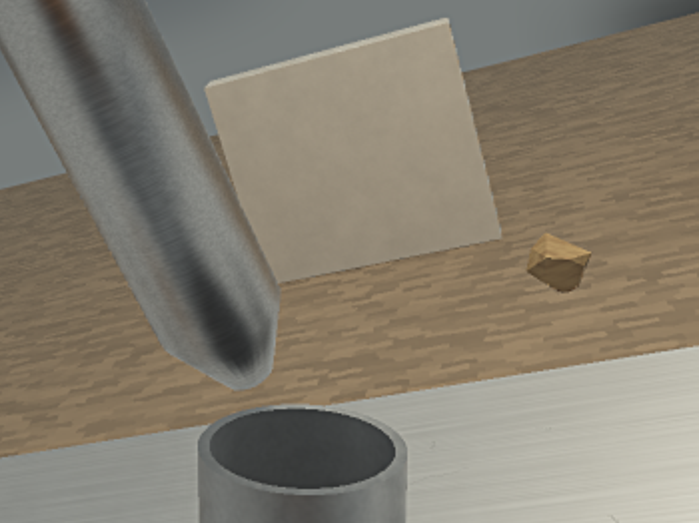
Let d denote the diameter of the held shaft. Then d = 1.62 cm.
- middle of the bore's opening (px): (301, 445)
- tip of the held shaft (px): (249, 372)
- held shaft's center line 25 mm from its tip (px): (168, 213)
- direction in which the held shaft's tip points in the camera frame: [0.40, 0.82, 0.41]
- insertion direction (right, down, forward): [0.02, 0.98, 0.19]
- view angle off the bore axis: 65 deg
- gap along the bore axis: 0.26 cm
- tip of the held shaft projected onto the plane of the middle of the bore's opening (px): (249, 391)
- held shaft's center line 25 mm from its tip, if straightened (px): (247, 178)
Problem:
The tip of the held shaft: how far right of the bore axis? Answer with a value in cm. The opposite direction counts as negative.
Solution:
-0.62
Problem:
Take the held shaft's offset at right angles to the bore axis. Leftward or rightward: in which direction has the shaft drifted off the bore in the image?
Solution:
Leftward
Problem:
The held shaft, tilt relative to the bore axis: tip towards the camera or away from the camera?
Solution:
away
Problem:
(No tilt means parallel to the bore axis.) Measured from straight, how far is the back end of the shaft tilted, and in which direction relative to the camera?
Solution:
18°, toward the camera
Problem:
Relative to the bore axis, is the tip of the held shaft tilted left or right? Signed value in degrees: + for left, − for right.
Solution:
-21
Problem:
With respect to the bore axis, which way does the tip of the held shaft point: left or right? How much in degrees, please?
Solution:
21 deg right
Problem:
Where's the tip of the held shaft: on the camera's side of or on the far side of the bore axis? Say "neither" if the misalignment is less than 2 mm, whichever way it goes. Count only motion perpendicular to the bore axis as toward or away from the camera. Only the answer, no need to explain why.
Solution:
far side
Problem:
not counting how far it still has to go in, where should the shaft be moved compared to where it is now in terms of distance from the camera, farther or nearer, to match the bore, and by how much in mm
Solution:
nearer, 15.4 mm
